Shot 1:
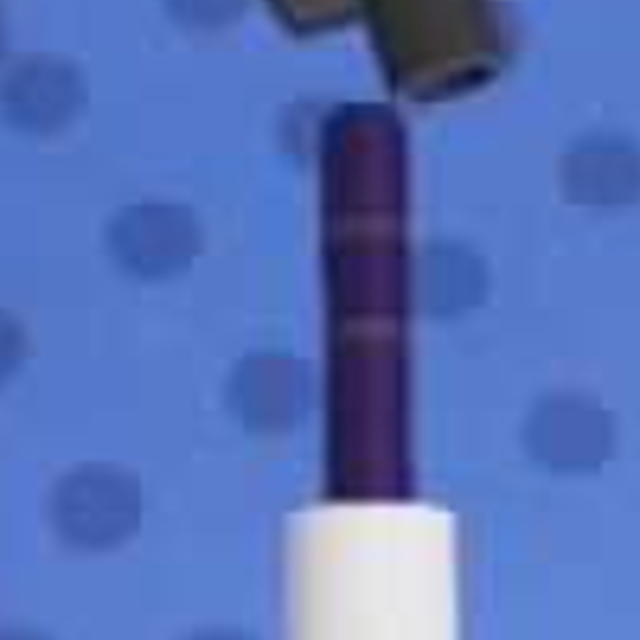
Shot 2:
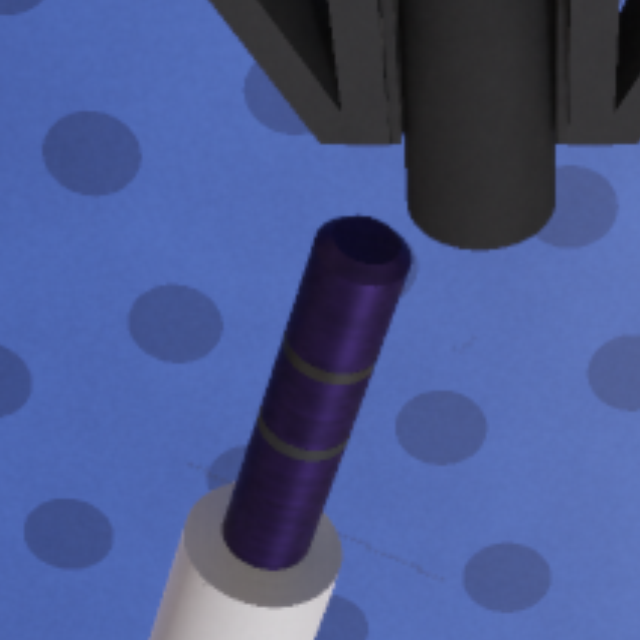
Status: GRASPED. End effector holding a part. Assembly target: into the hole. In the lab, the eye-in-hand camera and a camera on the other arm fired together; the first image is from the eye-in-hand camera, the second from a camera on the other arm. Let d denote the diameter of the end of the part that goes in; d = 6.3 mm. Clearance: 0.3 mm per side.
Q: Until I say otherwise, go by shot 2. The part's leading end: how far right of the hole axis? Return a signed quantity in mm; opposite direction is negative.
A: -7
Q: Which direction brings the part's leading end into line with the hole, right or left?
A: Right
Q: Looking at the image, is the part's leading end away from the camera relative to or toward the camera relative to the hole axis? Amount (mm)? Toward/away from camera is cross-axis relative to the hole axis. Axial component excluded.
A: Toward, 2 mm
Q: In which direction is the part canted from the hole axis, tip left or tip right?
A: Right
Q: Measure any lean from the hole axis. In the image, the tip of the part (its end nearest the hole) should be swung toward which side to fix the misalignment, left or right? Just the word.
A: left
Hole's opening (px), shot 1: (450, 83)
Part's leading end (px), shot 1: (363, 112)
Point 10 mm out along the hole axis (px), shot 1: (492, 208)
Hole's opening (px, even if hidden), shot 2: (481, 200)
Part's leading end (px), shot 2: (367, 239)
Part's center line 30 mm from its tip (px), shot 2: (263, 543)
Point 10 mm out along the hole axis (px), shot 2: (483, 313)
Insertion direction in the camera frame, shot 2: [0.00, -0.77, -0.64]
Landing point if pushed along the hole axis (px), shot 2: (366, 226)
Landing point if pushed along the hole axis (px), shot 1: (359, 98)
